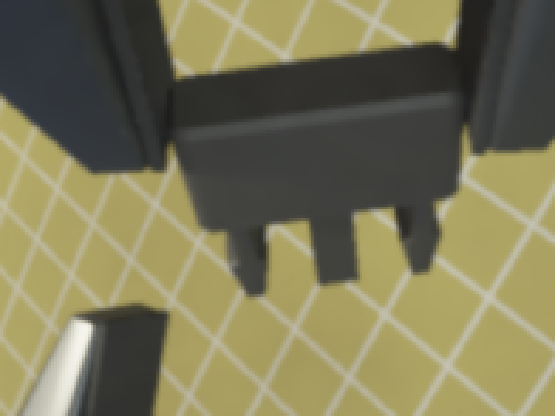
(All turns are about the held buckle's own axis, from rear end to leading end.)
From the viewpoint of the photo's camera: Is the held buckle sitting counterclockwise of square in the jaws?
Yes
